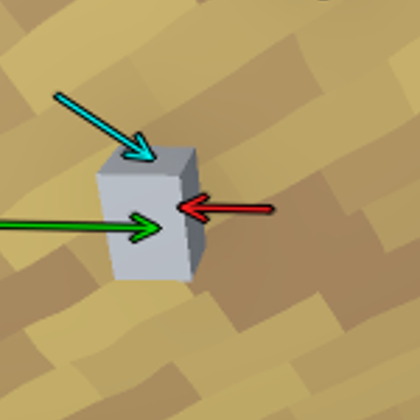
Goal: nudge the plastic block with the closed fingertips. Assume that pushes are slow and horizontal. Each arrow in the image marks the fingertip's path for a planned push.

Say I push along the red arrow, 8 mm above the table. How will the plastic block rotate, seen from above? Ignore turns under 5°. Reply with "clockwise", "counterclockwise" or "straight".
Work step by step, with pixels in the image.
The push goes from (270, 209) to (182, 207).
In the image, it goes mostly left.
The center of mass is at (155, 212). Projected to the push's height, it's at (158, 207).
The push's line passes through the center of mass.
Pushing left, through the center of mass, slides it with almost no turn.
Answer: straight
